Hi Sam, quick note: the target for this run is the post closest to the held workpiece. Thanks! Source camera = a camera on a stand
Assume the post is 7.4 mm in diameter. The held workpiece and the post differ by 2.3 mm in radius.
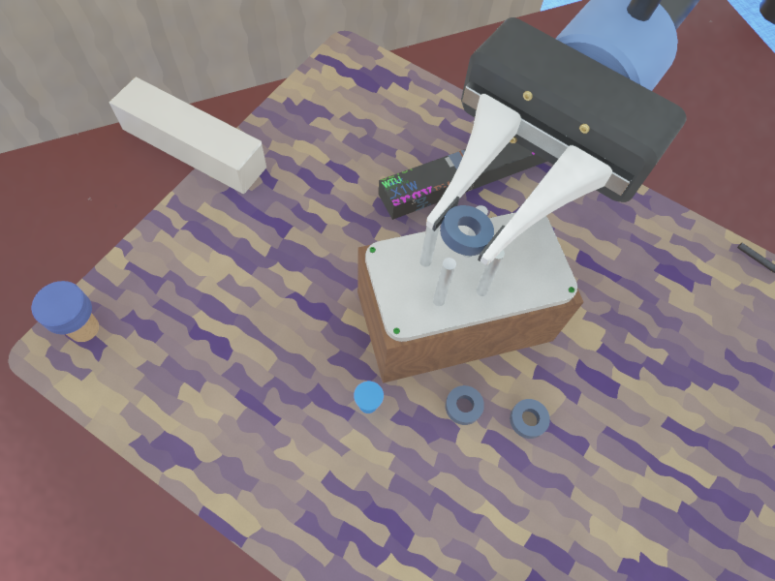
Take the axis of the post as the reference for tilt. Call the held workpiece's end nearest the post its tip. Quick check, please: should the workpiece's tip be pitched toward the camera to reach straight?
No

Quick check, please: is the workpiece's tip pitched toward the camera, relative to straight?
Yes

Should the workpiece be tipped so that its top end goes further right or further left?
left

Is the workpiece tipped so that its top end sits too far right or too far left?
right
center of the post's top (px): [449, 263]
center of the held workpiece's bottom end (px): [464, 235]
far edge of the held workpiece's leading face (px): [469, 216]
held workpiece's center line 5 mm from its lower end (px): [467, 229]
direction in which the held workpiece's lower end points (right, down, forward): [-0.22, 0.52, 0.82]
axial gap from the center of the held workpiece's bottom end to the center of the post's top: 30.5 mm
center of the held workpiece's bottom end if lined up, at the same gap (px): [457, 234]
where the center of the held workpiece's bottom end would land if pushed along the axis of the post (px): [455, 264]
